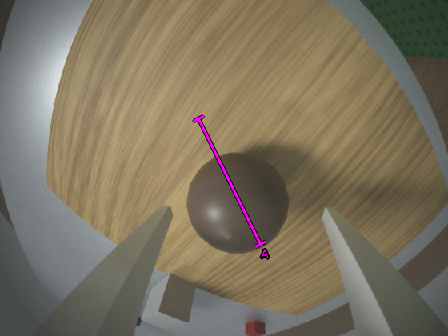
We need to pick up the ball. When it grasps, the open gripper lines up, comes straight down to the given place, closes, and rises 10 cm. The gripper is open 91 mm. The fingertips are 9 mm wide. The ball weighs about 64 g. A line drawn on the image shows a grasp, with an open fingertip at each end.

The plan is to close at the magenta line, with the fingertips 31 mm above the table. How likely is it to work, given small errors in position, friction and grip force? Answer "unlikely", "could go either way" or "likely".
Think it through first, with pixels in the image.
Open fingertips: [198, 118] and [260, 244]
Way in: clear.
The fingers overlap it by 28 mm from their tips.
Width at the pads: 57 mm
Once gripped, the pads press on it about 5° from head-on.
Weight: about 64 g
Center of mass: [237, 202], 1 mm horizontally from the middle of where it's gripped
The pads can hold that.
Answer: likely
